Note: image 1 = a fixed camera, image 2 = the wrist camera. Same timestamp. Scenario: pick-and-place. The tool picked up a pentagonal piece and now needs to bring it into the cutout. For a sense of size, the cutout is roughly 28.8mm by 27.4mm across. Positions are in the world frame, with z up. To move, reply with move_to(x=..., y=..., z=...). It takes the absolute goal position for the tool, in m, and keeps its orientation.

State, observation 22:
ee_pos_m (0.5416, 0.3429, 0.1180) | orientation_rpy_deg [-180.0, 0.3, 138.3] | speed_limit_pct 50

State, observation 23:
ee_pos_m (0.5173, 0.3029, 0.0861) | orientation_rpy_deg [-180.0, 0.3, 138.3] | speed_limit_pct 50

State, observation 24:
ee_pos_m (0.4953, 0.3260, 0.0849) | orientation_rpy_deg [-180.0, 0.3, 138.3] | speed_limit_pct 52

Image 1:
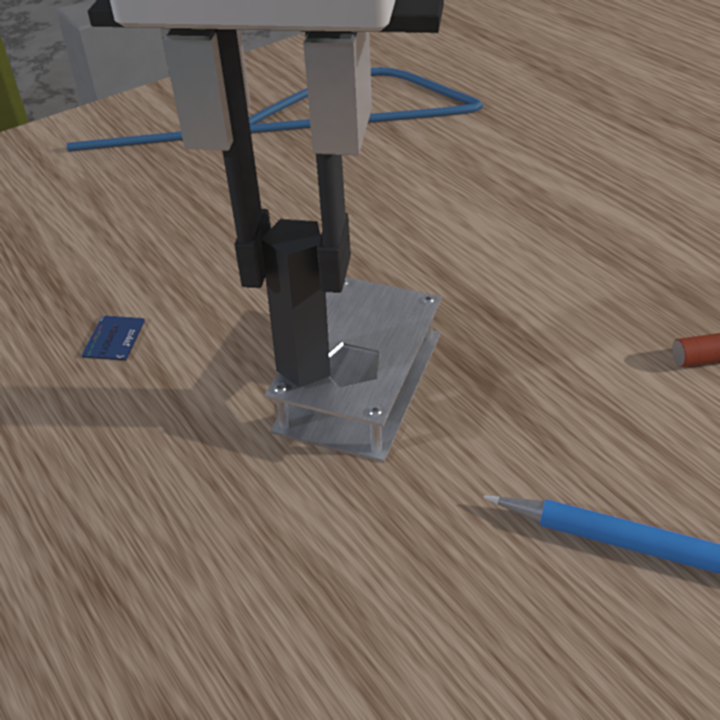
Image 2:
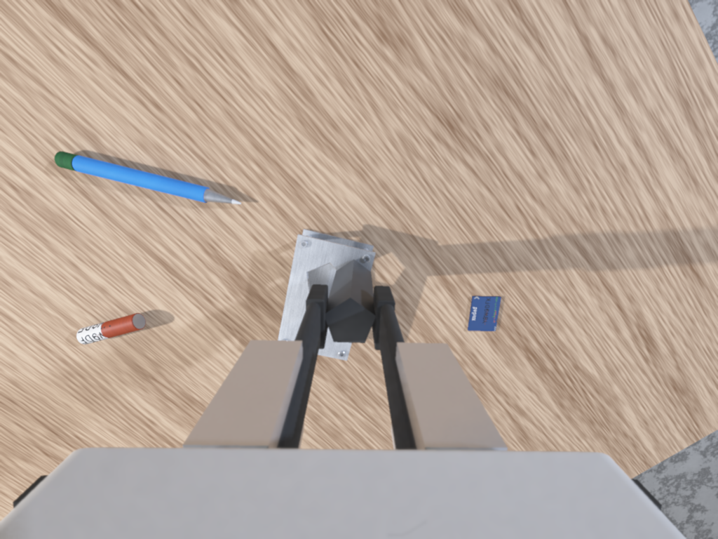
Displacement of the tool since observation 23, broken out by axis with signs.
(-0.0220, 0.0231, -0.0012)
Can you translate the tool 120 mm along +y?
move_to(x=0.4953, y=0.4460, z=0.0849)
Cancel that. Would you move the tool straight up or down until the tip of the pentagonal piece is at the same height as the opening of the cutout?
move_to(x=0.4953, y=0.3260, z=0.0832)
